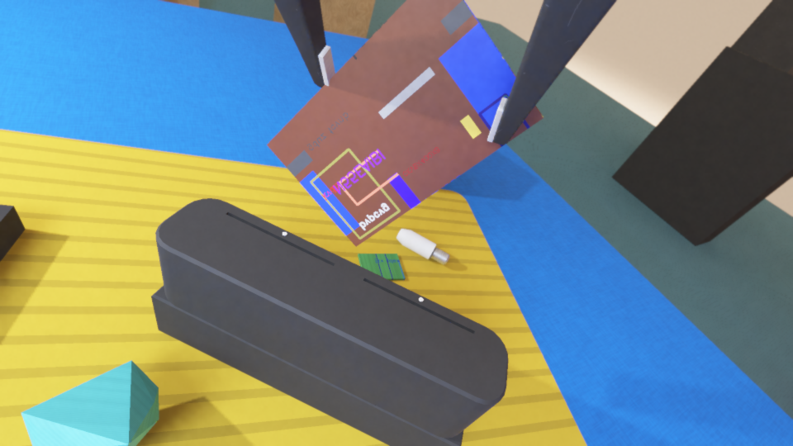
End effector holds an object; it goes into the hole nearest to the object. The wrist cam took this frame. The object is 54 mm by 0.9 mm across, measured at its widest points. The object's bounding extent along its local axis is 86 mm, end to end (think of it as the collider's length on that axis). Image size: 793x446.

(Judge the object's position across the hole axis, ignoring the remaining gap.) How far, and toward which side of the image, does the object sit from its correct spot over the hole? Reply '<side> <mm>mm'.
right 10.3mm

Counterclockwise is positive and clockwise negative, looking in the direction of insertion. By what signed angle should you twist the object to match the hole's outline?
+2.9°

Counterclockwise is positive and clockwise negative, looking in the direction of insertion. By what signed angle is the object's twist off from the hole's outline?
-2.9°

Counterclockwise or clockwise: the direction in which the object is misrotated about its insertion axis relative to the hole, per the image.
clockwise

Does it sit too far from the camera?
No.

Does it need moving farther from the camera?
Yes.

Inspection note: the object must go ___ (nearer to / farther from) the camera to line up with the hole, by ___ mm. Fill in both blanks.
Farther from, 1.4 mm

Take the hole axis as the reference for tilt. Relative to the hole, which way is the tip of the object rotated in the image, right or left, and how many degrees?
Left, 29.8 degrees

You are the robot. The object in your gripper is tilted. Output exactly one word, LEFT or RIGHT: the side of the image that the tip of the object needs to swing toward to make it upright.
RIGHT

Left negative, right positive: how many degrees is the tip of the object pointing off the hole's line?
-29.8°
